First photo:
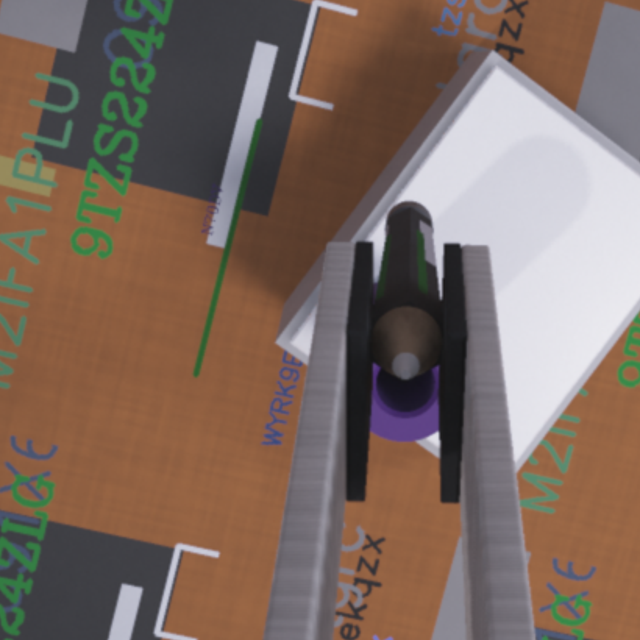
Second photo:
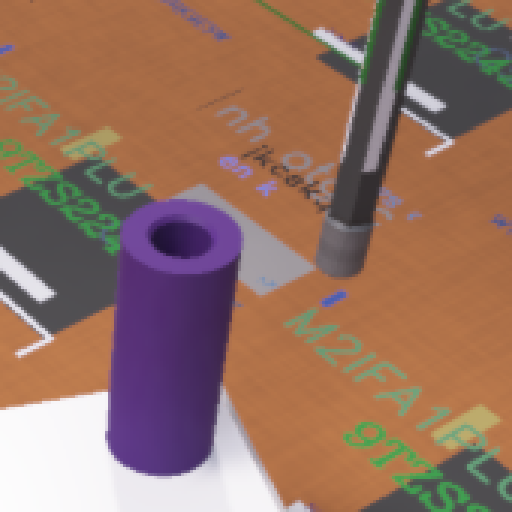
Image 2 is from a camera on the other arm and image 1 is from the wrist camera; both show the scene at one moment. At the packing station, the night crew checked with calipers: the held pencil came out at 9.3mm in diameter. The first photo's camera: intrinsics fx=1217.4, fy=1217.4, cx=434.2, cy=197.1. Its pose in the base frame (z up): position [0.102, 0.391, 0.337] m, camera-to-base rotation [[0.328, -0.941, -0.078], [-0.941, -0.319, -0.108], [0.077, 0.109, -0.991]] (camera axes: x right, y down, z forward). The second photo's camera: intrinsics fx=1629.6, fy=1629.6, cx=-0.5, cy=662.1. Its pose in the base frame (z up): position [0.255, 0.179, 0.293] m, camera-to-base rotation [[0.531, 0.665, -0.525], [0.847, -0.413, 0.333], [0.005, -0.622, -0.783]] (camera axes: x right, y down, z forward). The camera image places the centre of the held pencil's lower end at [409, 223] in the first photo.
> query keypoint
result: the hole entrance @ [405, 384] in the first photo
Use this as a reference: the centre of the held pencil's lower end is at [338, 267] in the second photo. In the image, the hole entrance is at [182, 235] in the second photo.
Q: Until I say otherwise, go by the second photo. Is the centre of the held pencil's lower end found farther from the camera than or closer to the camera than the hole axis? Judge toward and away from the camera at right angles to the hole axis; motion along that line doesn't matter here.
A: closer

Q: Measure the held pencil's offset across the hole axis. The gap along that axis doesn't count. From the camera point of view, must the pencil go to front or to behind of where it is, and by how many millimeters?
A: To behind, 17 mm

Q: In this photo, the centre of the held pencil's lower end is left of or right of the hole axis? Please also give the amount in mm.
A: right, 31 mm

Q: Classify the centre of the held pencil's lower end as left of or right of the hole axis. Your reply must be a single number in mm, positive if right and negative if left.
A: 31

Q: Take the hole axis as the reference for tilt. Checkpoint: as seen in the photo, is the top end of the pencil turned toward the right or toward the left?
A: right

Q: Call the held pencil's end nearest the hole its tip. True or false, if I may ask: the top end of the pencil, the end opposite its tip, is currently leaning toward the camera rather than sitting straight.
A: False
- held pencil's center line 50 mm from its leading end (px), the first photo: [408, 263]
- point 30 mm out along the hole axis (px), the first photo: [414, 427]
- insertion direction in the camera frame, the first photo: [-0.08, -0.11, 0.99]
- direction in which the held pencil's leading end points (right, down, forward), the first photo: [-0.02, -0.11, 0.99]
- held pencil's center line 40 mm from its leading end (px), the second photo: [385, 71]
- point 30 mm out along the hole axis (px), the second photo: [196, 104]
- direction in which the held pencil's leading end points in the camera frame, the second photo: [-0.04, 0.65, 0.75]
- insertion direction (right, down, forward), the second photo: [0.00, 0.62, 0.78]
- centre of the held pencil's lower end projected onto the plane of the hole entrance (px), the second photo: [330, 307]
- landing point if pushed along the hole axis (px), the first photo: [406, 217]
